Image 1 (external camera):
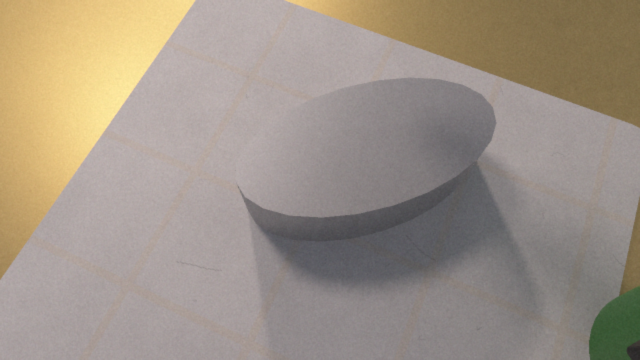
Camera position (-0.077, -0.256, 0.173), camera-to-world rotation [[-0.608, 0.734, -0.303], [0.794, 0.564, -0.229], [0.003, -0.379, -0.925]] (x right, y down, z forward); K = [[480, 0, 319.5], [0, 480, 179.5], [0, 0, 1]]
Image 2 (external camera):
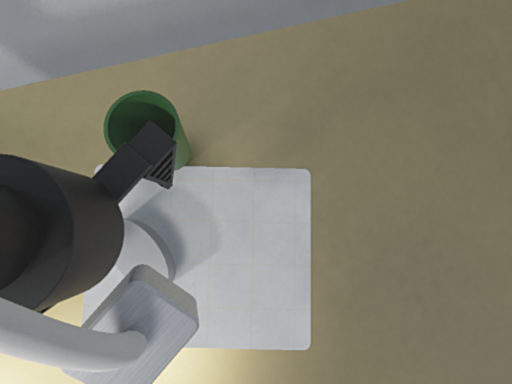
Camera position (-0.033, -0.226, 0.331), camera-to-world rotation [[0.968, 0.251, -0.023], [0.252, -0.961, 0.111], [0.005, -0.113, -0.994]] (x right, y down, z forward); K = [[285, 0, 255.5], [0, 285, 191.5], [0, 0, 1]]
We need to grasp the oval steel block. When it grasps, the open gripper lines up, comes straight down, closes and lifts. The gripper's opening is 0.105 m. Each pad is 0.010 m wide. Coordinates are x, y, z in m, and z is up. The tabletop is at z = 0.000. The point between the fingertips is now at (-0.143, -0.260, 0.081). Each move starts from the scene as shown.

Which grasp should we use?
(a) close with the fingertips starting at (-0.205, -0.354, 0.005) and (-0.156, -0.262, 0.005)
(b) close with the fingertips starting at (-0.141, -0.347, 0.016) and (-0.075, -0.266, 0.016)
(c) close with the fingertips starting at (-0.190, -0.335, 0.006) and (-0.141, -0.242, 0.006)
(c)

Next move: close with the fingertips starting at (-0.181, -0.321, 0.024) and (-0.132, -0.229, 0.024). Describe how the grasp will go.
It's held firmly, and lifts cleanly.

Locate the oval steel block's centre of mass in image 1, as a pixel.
(364, 161)

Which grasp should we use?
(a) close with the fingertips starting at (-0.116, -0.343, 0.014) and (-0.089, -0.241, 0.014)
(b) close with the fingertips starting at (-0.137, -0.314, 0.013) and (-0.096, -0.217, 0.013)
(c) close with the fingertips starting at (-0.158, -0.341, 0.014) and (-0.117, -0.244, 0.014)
(c)
